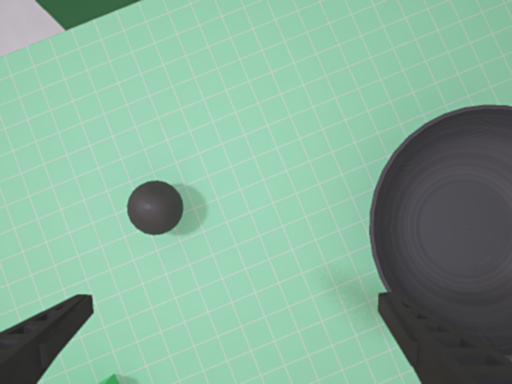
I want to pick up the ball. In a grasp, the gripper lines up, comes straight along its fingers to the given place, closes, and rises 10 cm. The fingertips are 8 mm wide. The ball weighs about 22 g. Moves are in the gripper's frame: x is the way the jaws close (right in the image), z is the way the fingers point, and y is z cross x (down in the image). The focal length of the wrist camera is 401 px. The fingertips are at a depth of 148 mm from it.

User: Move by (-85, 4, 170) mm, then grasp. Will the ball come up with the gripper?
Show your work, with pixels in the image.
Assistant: Open fingertips: (75, 210) and (207, 209)
Their height above the table: 7 mm
Way in: clear.
The fingers overlap it by 33 mm from their tips.
Width at the pads: 40 mm
Once gripped, the pads press on it about 10° from head-on.
Weight: about 22 g
Center of mass: (155, 207)
The pads can hold that.
Answer: Yes

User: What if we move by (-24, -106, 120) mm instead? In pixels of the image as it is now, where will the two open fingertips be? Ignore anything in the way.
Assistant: (119, 55) and (289, 52)

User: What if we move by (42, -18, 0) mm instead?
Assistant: (204, 255) and (496, 253)

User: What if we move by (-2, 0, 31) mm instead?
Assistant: (117, 271) and (352, 269)

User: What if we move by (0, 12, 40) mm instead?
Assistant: (130, 289) and (352, 288)
